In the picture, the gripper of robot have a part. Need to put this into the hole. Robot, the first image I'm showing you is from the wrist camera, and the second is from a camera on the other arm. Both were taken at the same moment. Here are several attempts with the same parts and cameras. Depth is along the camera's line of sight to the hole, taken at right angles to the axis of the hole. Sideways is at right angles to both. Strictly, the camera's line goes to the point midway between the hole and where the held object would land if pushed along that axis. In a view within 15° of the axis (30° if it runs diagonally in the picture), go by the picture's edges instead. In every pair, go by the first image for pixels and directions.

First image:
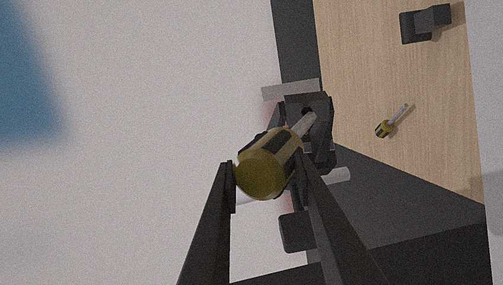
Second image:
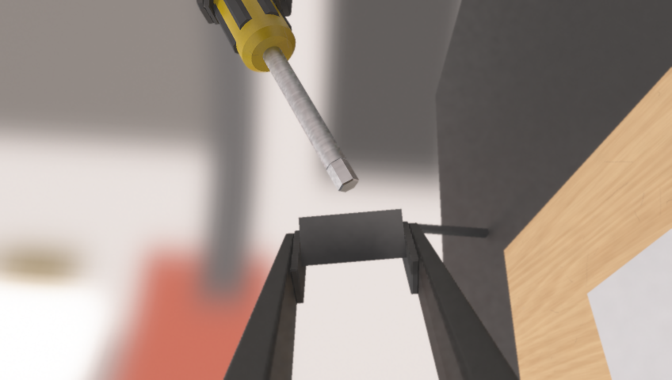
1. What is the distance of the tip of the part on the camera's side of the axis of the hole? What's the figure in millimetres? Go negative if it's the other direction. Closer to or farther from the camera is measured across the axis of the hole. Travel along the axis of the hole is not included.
1.1
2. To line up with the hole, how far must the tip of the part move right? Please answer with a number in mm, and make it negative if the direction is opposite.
-1.7
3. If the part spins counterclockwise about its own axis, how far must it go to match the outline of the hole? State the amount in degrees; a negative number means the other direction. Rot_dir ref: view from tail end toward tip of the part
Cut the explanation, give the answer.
0
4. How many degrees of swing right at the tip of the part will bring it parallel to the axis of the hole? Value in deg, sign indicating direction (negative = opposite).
-17
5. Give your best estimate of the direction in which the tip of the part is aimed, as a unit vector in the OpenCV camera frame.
[0.38, -0.33, 0.87]

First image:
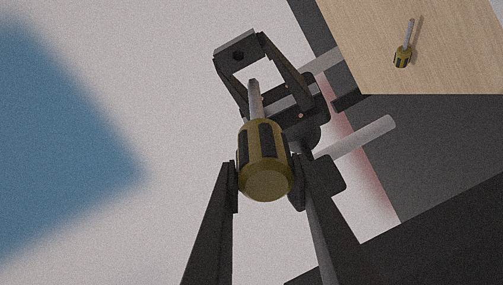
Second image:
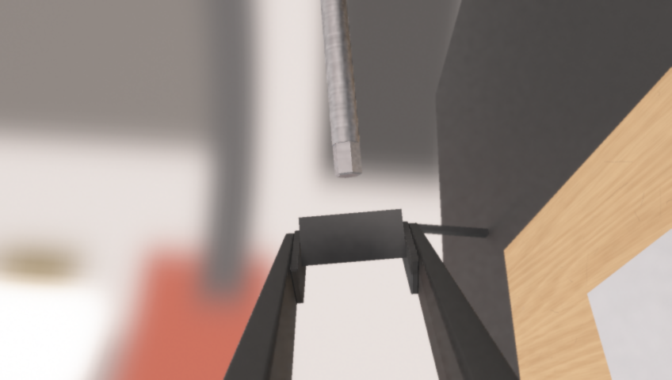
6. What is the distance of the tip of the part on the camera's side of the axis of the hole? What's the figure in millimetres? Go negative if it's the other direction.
-17.3
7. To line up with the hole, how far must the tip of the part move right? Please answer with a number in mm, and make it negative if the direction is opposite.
-10.0
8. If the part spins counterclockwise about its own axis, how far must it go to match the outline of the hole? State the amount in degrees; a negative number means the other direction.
13
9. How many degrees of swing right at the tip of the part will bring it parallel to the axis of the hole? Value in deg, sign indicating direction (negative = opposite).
1
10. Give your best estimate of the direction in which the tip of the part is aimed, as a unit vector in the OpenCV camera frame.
[-0.06, -0.57, 0.82]

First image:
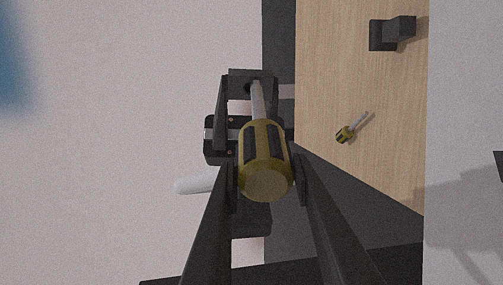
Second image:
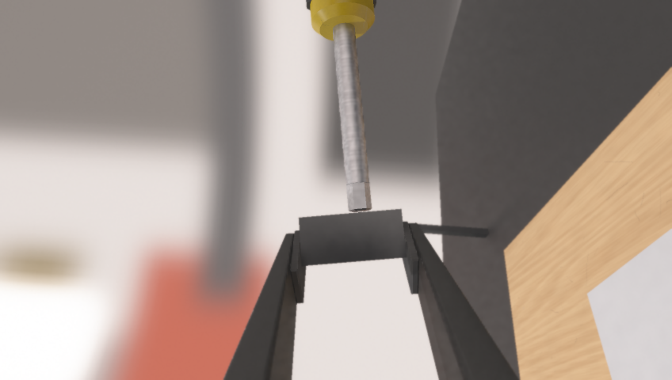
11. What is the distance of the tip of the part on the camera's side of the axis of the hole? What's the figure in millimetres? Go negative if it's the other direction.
3.4
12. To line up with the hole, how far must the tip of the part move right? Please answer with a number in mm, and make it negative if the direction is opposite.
-5.0
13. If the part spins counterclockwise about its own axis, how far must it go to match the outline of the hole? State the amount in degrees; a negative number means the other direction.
-1
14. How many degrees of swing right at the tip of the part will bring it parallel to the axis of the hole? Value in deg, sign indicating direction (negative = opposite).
0
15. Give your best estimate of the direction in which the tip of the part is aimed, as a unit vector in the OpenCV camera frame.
[-0.04, -0.56, 0.83]

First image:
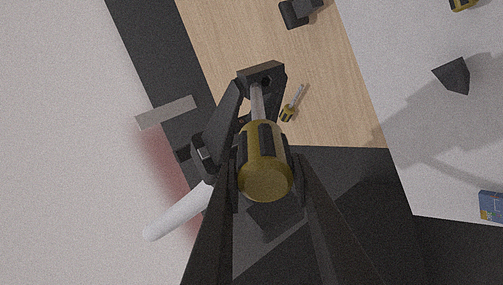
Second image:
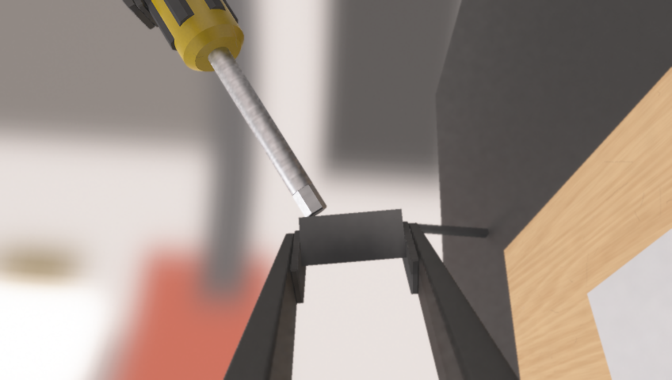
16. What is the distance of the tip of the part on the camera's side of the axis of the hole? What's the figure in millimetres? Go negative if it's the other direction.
8.2
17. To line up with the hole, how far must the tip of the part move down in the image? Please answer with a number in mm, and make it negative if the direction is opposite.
-7.3
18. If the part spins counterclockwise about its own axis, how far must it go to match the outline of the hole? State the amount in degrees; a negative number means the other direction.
-9
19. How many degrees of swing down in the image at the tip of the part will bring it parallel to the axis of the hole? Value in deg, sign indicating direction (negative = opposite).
17
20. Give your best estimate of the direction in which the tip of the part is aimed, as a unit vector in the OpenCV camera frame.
[-0.04, -0.55, 0.84]

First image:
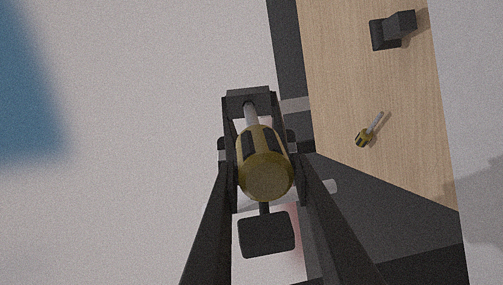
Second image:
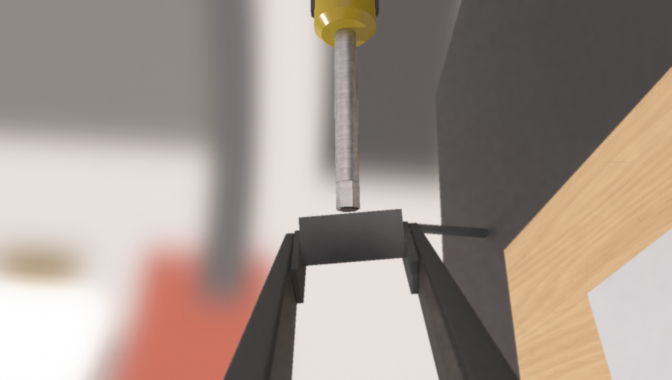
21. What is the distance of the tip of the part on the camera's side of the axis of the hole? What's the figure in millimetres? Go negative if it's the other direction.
0.1
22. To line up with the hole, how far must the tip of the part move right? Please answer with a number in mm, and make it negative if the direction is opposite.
0.0
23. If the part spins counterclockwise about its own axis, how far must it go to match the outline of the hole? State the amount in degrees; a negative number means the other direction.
6
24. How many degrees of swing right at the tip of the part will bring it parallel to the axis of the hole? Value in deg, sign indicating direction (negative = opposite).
3
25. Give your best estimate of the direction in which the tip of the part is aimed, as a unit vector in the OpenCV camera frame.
[-0.09, -0.41, 0.91]

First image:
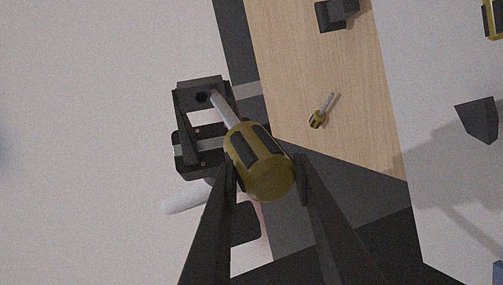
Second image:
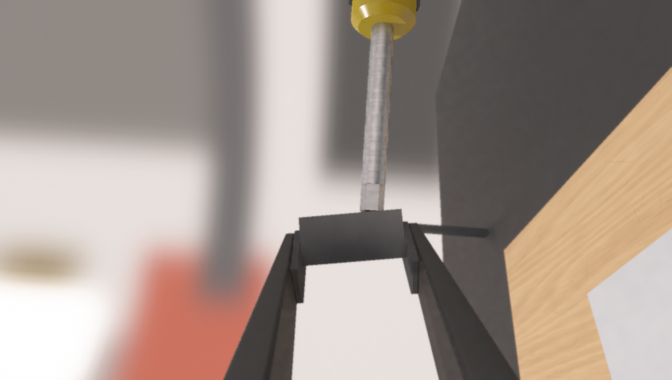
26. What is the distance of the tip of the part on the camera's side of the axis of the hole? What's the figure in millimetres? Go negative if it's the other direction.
2.2
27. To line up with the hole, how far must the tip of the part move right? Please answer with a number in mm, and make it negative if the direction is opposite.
-8.5
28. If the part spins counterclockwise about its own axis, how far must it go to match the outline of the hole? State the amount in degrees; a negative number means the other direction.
2
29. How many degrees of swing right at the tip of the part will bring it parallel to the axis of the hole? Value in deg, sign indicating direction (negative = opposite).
9
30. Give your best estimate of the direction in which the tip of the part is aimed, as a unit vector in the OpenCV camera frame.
[-0.35, -0.49, 0.80]
